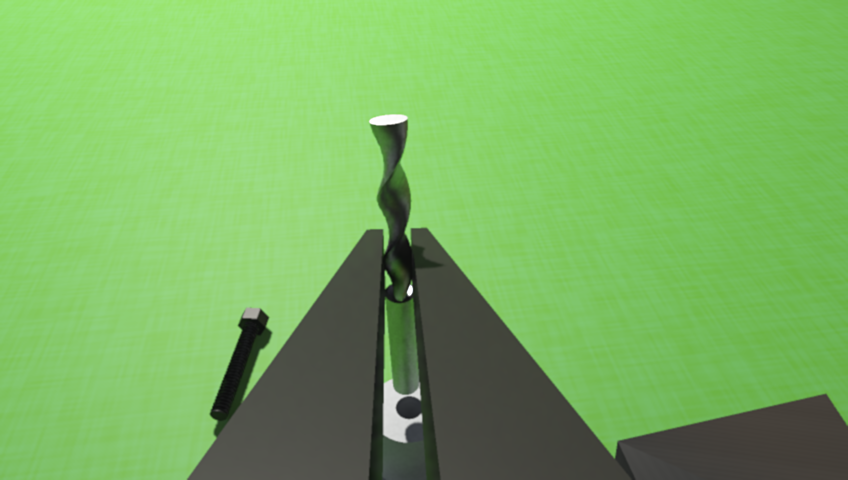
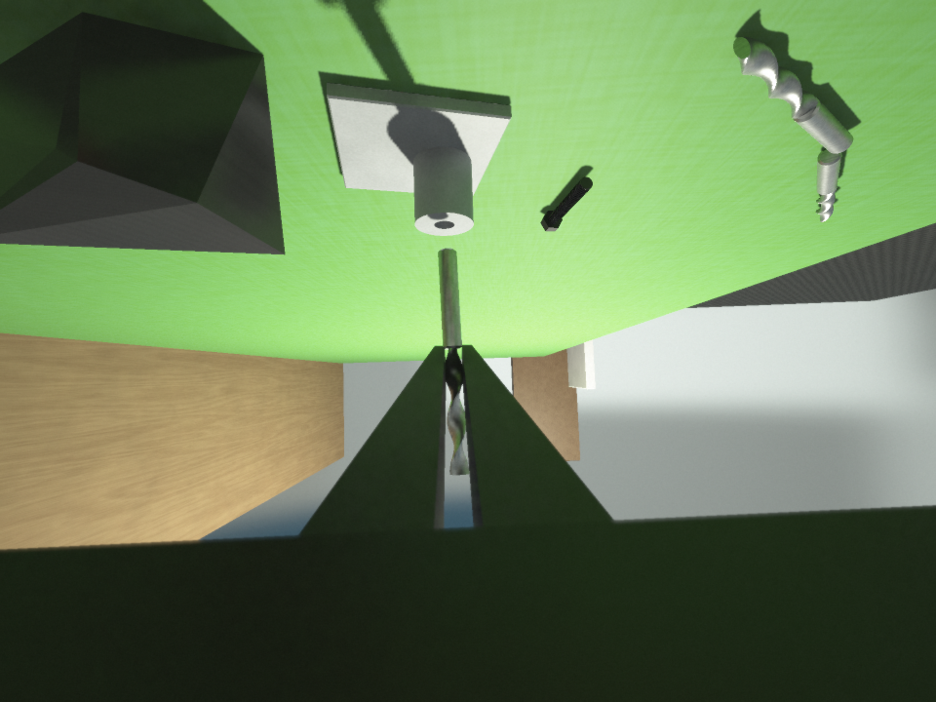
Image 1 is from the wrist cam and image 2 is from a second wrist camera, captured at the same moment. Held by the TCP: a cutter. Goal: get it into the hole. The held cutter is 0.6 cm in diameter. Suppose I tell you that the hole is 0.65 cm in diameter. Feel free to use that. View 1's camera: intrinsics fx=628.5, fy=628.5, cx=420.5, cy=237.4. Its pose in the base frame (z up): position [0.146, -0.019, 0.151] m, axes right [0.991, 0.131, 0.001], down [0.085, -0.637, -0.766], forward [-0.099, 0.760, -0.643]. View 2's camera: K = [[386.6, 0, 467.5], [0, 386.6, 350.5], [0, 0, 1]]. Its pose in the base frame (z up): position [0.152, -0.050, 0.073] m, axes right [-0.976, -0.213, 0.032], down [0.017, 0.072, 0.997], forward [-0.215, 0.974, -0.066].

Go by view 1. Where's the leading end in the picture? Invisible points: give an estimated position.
[406, 385]
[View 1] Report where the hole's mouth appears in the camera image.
[409, 407]
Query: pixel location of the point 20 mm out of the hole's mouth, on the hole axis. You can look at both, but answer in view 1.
[408, 352]
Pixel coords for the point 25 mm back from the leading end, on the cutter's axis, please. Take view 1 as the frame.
[401, 311]
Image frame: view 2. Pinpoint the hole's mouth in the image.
[444, 225]
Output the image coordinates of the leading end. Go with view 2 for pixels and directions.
[447, 250]
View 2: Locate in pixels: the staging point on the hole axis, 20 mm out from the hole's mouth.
[446, 287]
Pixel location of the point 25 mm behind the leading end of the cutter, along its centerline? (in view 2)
[451, 328]
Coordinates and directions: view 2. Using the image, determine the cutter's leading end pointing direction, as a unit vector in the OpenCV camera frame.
[-0.06, -1.00, 0.08]
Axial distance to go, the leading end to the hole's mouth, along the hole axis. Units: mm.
8 mm
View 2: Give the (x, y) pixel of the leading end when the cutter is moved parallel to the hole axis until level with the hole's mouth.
[446, 225]
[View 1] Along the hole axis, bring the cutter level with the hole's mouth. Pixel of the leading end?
[406, 407]
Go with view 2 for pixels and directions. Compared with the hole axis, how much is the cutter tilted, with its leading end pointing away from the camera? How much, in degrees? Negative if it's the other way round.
1
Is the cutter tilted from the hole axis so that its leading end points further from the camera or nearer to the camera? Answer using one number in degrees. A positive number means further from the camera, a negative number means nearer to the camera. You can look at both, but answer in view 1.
1
